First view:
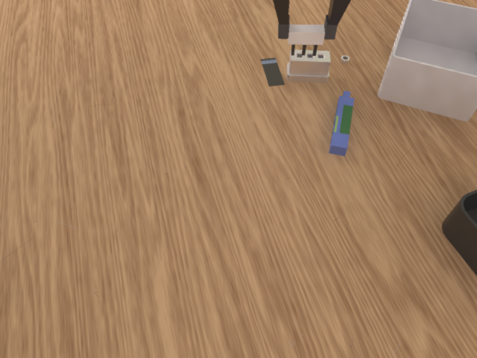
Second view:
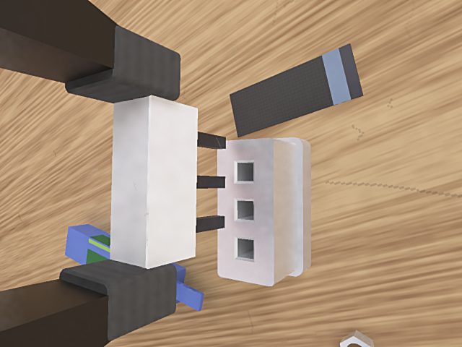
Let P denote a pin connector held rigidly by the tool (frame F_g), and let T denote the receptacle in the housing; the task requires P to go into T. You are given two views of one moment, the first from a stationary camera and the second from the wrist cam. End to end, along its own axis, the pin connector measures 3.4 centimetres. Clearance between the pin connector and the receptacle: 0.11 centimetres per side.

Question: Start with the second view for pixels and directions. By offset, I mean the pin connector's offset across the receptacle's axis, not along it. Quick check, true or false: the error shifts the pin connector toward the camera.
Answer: False
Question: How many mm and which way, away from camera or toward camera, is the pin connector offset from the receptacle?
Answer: 4.3 mm away from the camera.
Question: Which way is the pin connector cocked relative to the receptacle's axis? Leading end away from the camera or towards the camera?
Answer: Towards
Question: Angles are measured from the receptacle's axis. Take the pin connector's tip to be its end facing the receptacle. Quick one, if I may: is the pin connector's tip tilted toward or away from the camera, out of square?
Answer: Toward
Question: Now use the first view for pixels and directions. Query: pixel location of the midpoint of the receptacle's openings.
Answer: x=310, y=55
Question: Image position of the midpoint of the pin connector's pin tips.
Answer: x=303, y=54
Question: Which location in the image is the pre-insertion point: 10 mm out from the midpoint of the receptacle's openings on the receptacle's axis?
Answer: x=311, y=48
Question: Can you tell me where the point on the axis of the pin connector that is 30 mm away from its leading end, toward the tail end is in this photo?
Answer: x=306, y=31
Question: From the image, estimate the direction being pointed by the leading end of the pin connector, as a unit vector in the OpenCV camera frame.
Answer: [0.03, 0.55, 0.83]
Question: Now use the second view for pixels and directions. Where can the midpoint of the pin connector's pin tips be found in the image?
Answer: x=220, y=182
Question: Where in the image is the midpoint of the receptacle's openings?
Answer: x=244, y=210
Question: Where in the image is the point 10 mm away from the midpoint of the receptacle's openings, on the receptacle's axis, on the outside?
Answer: x=226, y=213
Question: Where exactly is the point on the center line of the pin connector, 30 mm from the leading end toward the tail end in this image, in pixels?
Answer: x=142, y=181
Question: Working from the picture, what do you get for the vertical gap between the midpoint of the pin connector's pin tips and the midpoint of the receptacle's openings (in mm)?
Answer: 5.1 mm
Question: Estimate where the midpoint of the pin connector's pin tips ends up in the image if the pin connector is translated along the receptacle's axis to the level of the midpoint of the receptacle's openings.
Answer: x=229, y=181
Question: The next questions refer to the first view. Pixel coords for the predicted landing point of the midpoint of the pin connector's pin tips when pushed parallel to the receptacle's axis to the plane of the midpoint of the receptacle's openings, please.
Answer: x=302, y=58
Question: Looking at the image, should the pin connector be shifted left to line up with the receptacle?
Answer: No
